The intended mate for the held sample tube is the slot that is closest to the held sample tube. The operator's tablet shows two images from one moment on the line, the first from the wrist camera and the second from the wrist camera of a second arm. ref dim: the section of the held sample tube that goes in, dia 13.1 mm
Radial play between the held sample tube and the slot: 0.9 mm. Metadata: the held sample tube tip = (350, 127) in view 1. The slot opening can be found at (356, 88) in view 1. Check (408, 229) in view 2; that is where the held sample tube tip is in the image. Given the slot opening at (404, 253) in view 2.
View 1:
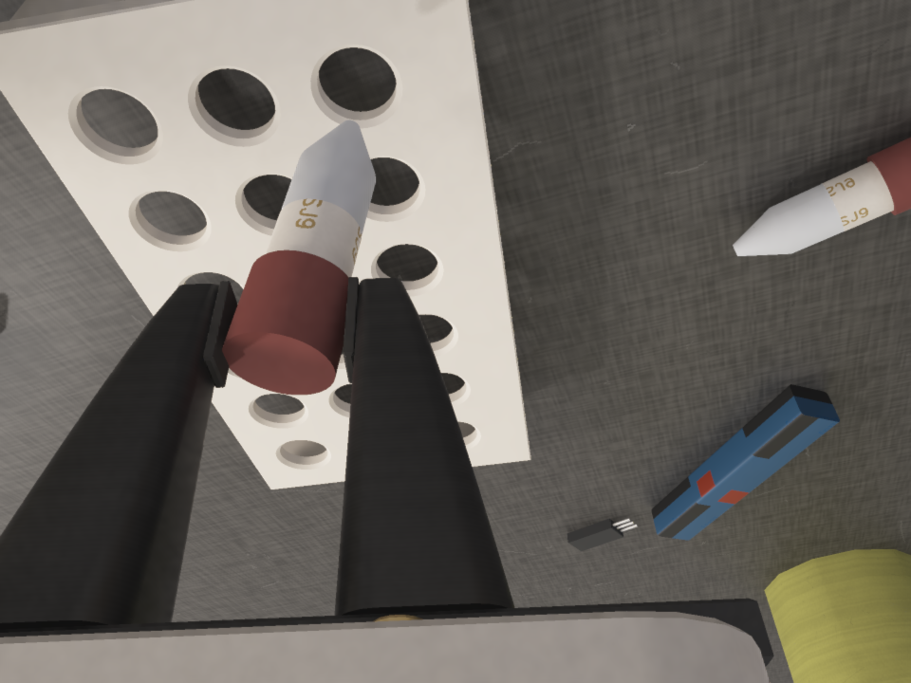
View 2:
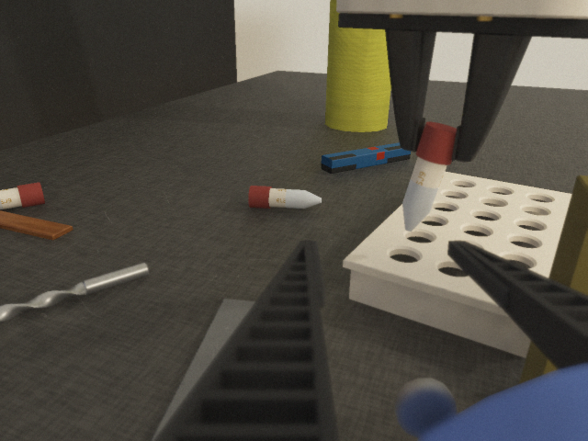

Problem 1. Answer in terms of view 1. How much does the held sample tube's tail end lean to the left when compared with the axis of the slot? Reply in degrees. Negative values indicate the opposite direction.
7
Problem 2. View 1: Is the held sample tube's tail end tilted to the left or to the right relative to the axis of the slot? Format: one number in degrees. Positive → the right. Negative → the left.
-7
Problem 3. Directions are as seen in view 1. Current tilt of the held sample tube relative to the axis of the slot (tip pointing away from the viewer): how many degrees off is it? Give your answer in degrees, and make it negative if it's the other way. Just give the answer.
-8
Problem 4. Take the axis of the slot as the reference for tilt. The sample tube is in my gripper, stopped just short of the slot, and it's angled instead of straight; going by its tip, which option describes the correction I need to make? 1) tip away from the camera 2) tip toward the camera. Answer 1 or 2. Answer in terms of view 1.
1
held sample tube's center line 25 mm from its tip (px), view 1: (319, 231)
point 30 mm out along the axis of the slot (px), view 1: (347, 185)
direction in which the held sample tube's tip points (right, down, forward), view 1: [0.12, -0.82, 0.57]
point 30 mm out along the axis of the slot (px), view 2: (411, 196)
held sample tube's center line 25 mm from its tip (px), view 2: (425, 181)
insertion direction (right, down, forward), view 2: [-0.01, 0.91, 0.42]
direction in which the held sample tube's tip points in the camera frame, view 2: [-0.20, 0.88, 0.42]
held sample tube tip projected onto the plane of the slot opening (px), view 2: (405, 254)
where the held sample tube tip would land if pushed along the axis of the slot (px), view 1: (354, 88)
